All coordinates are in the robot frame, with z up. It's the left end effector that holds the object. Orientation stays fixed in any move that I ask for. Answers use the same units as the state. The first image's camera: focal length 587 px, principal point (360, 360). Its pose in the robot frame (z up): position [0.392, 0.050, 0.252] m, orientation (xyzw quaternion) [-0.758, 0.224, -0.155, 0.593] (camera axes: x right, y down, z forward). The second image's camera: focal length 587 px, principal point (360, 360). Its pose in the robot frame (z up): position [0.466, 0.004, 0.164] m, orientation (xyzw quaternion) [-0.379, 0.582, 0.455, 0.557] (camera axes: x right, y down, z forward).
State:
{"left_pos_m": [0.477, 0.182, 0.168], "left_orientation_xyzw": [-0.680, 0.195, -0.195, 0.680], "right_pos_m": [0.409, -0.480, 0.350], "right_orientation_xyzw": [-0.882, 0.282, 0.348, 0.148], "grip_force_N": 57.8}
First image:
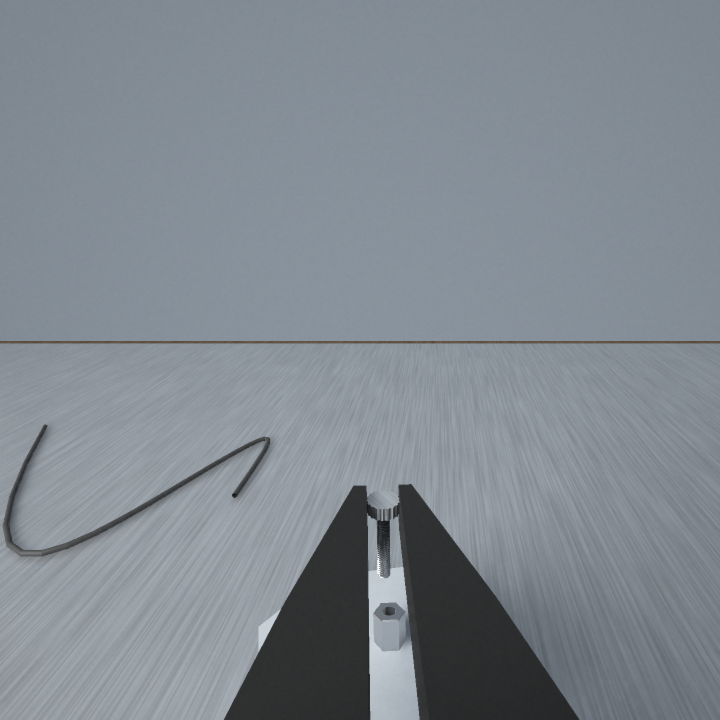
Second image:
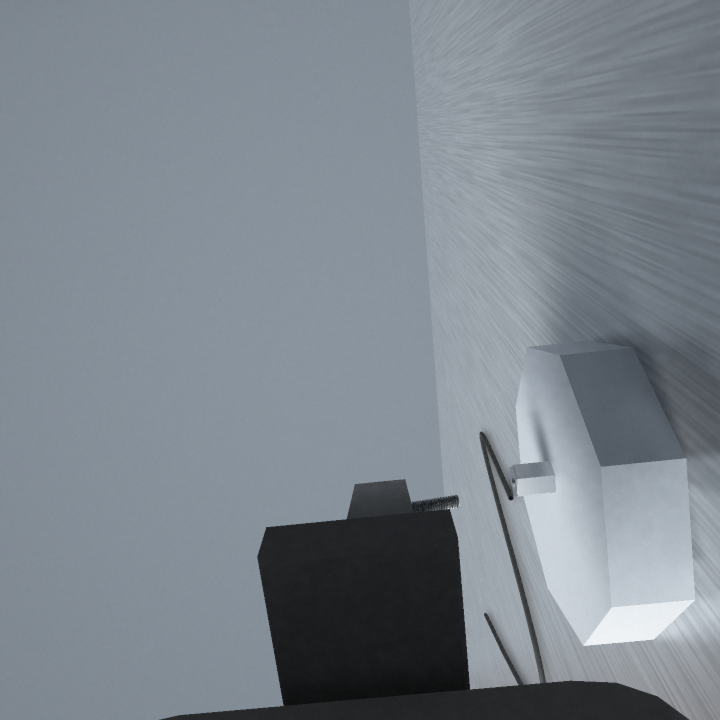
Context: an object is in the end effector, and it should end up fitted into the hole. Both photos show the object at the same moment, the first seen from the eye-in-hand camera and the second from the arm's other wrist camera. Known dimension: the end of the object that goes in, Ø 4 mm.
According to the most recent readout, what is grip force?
57.8 N
